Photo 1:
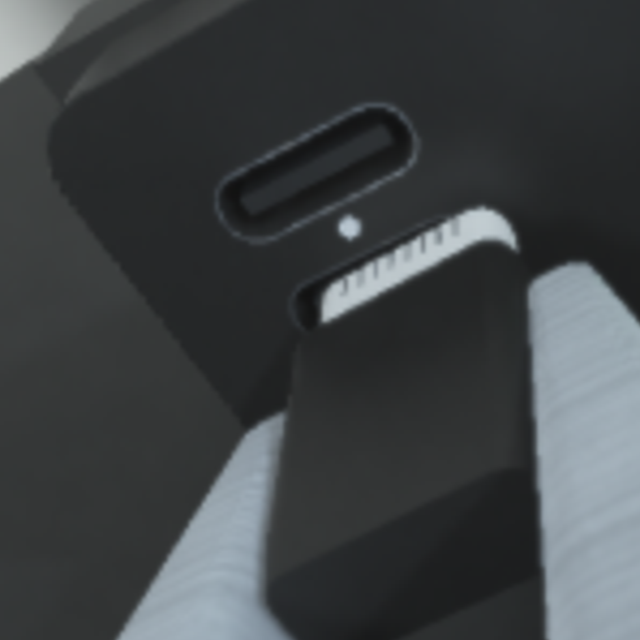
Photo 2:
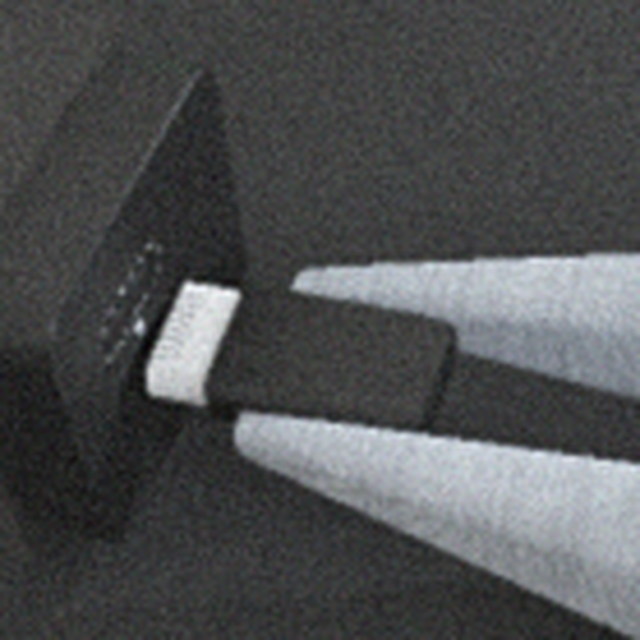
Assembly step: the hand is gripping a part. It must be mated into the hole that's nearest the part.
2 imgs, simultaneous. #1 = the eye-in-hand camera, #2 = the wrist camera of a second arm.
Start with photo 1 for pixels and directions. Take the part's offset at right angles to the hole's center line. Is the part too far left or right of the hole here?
right
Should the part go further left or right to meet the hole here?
left
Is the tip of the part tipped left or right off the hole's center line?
Left
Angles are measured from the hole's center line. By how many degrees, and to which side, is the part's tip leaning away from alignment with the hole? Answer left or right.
2 degrees, left
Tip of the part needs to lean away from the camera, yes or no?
No
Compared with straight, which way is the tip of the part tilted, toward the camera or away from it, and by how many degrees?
Away from the camera, 2°
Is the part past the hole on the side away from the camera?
No
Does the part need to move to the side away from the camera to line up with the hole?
Yes
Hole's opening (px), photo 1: (386, 281)
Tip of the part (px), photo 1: (418, 274)
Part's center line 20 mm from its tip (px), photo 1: (418, 384)
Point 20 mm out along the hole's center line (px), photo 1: (372, 394)
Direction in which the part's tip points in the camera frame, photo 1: [-0.02, -0.48, 0.88]
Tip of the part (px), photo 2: (169, 338)
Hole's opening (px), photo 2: (144, 355)
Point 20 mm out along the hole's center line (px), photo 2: (262, 383)
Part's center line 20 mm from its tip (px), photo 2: (289, 361)
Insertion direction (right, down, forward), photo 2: [-0.95, -0.24, 0.19]
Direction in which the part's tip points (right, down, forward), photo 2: [-0.96, -0.20, 0.17]
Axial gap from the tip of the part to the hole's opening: 2.6 mm
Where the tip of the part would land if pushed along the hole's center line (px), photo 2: (154, 334)
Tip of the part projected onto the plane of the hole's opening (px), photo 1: (419, 261)
